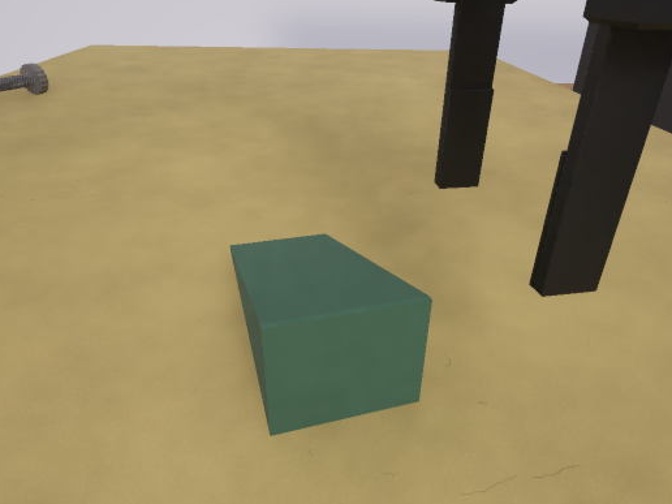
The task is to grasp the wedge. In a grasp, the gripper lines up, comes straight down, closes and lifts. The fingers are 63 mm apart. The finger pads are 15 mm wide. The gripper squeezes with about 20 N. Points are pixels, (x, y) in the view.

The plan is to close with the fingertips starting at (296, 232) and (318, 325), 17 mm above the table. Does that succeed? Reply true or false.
false
